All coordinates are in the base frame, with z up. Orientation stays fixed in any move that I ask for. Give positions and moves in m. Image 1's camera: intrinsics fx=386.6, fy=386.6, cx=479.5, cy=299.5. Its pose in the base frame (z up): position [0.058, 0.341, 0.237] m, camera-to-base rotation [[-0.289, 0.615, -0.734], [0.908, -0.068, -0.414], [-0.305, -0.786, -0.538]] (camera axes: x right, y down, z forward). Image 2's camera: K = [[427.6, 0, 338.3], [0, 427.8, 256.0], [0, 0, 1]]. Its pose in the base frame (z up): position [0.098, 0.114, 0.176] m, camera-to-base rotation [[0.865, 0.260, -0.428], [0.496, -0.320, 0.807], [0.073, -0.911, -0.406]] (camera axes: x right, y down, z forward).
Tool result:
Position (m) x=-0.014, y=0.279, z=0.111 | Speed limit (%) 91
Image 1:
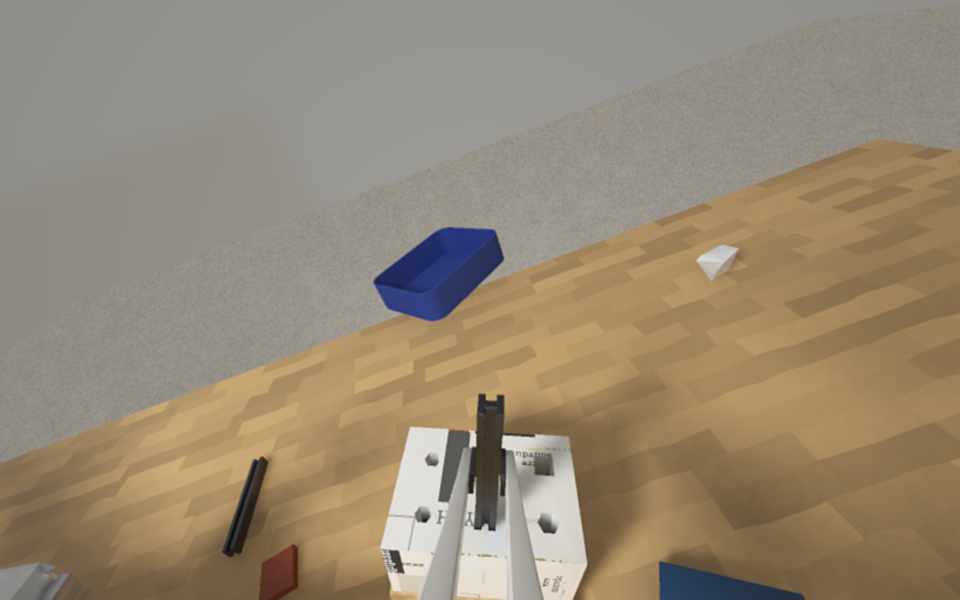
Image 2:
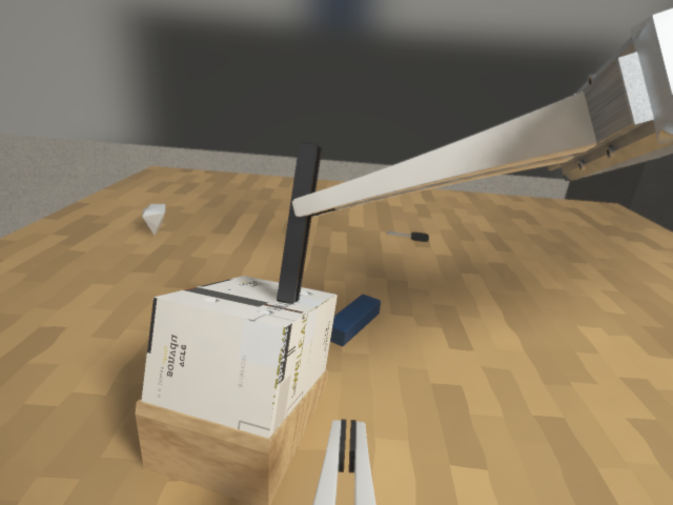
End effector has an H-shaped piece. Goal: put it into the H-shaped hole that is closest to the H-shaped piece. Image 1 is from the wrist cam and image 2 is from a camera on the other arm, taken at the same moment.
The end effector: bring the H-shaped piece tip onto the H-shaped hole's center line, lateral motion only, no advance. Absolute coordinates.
x=-0.014, y=0.279, z=0.111
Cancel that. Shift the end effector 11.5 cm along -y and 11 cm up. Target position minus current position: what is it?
x=0.000, y=-0.115, z=0.110
